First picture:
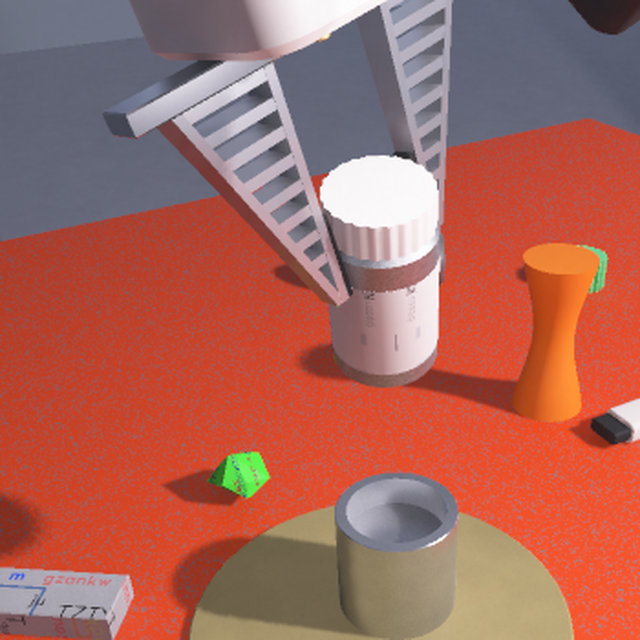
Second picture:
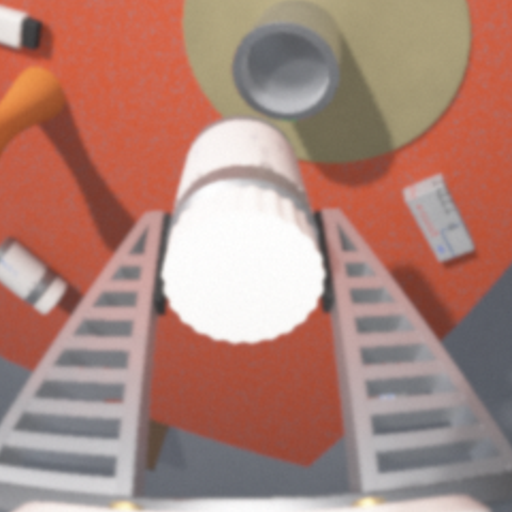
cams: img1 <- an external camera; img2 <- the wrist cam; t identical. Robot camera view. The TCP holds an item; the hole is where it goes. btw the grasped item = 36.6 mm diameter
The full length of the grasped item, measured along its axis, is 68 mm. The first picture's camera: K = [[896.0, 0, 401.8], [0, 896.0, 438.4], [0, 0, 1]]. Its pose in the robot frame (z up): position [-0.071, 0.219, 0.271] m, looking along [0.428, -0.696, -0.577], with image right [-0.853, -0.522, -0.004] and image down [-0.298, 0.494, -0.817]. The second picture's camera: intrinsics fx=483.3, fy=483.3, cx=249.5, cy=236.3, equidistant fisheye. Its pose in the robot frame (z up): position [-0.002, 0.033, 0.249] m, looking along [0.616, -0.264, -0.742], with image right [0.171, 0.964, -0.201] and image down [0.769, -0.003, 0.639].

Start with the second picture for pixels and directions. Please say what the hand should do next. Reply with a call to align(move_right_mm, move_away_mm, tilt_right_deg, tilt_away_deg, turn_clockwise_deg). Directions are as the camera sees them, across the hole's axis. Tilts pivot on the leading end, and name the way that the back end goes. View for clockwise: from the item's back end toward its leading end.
align(2.0, -10.5, -9, 14, 0)
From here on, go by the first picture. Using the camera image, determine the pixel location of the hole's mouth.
(396, 509)
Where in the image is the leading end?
(385, 352)
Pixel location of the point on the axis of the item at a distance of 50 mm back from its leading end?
(380, 240)
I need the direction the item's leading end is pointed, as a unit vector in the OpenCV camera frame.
[0.01, 0.62, 0.78]
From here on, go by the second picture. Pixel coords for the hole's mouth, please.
(284, 73)
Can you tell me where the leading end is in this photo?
(241, 164)
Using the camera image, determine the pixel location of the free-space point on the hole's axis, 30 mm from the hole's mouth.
(273, 101)
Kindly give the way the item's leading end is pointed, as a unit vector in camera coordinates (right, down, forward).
[-0.02, -0.50, 0.86]
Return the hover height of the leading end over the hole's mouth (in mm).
63.2 mm
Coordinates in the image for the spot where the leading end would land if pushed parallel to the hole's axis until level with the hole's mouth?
(272, 91)
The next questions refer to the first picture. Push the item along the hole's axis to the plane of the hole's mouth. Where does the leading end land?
(387, 492)
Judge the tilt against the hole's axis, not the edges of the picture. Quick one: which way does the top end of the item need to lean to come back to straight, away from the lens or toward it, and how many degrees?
Away from the lens, 16°
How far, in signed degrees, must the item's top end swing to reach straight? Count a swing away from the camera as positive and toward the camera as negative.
+16°
